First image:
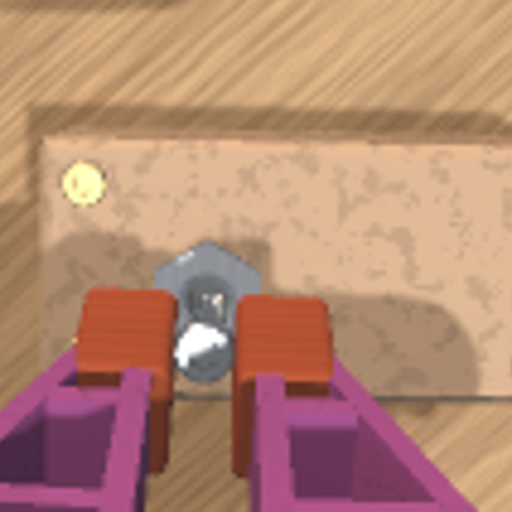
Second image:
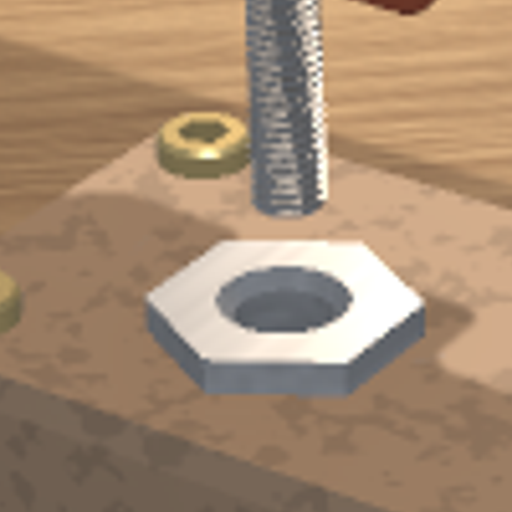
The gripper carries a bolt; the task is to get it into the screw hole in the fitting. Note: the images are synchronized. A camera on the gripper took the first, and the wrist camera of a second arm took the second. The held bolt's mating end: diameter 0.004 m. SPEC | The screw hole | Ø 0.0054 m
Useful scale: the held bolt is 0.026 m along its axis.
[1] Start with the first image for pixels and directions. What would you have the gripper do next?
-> It's lined up and straight, so slide it straight in.
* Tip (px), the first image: (209, 310)
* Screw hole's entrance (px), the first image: (207, 302)
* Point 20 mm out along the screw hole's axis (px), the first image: (204, 333)
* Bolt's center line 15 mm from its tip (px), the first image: (206, 334)
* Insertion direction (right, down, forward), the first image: [0.01, -0.05, 1.00]
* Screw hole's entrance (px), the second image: (284, 299)
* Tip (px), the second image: (288, 202)
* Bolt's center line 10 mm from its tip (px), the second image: (283, 27)
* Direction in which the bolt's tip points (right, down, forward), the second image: [0.01, 0.81, 0.58]
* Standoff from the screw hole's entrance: 5.9 mm
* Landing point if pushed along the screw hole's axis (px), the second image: (290, 301)
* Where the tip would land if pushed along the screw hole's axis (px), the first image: (210, 302)

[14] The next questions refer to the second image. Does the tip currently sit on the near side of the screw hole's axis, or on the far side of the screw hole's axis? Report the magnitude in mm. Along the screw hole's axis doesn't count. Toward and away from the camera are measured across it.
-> 0.2 mm to the near side
